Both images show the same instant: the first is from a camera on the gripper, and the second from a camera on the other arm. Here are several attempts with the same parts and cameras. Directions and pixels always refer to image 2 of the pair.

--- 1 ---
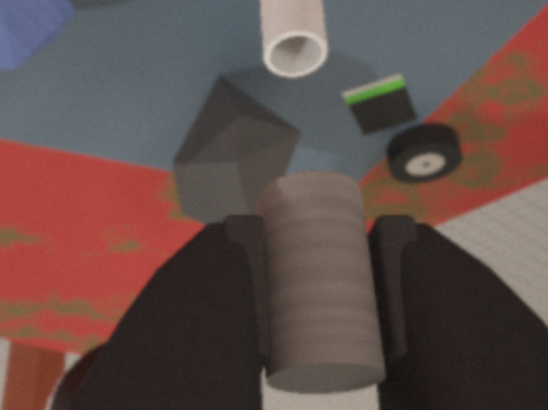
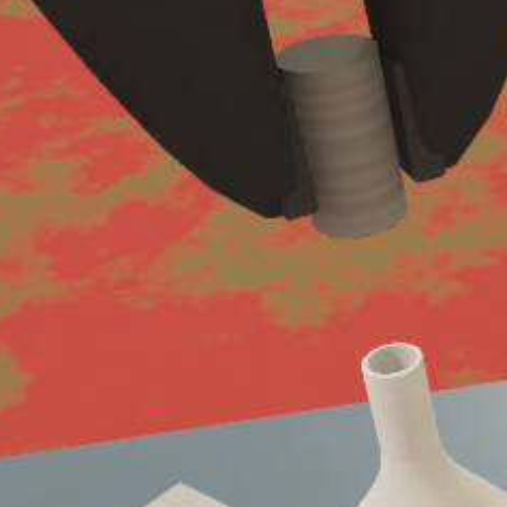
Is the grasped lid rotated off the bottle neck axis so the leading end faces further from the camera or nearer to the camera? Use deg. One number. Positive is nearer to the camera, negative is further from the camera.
0.0

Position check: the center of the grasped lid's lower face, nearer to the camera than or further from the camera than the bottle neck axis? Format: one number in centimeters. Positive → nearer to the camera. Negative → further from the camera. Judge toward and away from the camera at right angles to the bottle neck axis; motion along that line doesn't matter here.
0.00

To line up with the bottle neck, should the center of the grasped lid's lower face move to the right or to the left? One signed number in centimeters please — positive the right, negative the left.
0.00

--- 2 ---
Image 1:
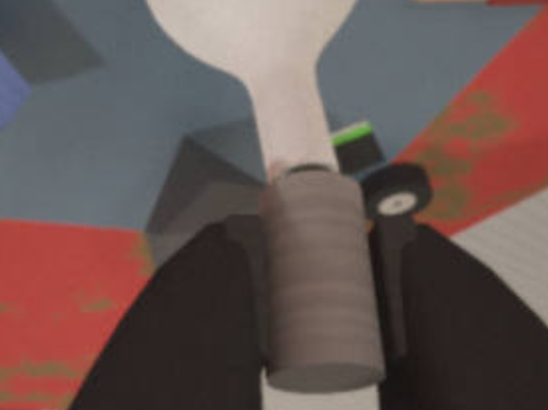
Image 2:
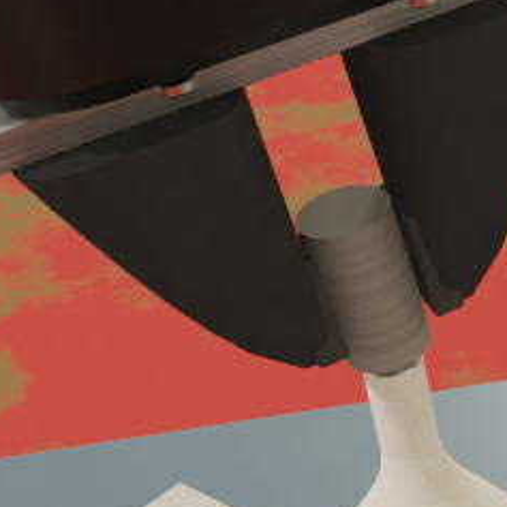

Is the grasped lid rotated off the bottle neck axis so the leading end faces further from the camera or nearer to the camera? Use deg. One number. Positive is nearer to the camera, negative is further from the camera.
-3.7

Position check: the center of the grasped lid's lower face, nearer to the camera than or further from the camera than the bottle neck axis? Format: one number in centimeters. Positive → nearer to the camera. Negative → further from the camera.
0.00

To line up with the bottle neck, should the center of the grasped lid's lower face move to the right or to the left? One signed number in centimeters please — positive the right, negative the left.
0.00

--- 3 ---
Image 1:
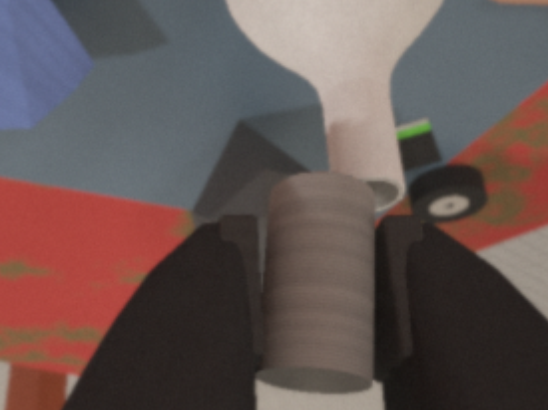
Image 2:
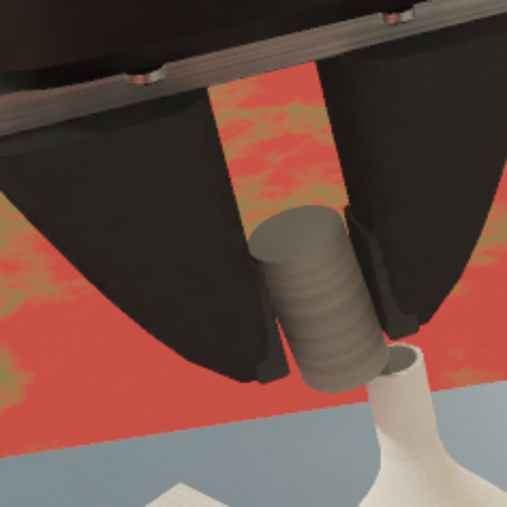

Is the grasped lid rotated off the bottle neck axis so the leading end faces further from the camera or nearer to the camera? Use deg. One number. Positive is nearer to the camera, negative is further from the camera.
-4.8

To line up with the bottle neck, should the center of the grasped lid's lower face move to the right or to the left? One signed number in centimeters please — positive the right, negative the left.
0.75

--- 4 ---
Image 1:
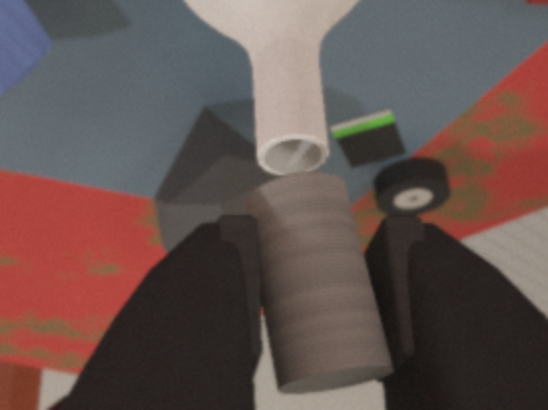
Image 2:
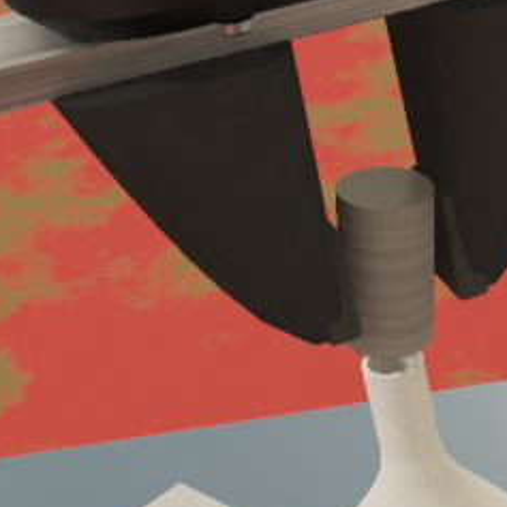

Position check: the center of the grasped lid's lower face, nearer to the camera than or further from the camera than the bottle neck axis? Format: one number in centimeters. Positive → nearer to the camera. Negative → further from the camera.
0.16

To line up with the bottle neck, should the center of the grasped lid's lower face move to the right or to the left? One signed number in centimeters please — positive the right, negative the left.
-0.03

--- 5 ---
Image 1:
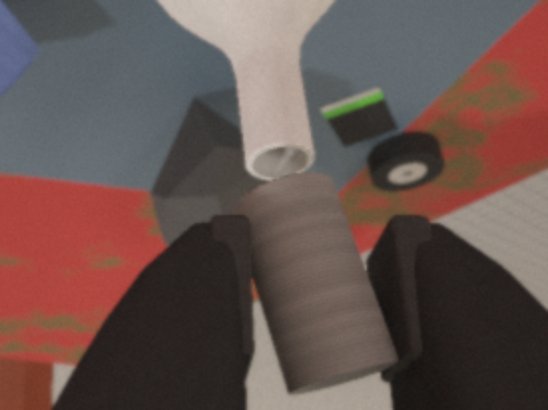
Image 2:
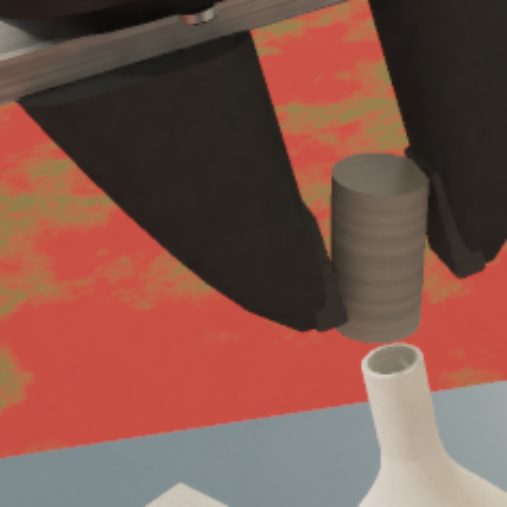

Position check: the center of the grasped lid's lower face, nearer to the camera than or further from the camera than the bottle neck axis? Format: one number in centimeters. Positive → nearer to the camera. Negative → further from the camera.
-0.19

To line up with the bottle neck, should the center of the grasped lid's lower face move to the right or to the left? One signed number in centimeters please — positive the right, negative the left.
0.13
